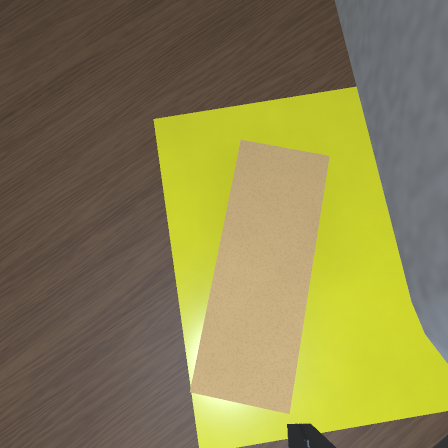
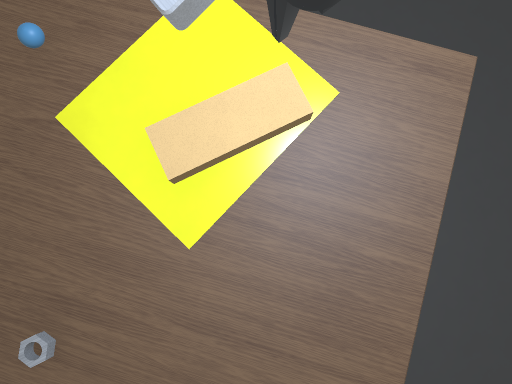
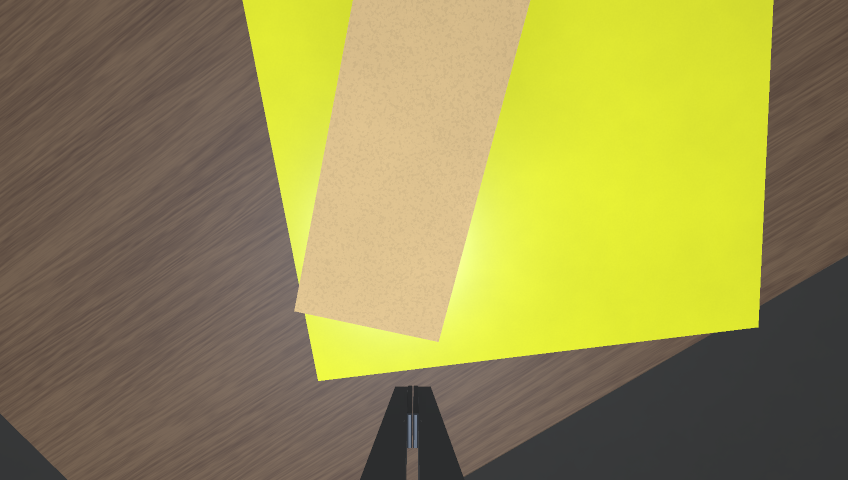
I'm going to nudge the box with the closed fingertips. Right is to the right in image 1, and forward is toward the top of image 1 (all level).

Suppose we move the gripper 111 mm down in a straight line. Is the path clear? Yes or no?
No
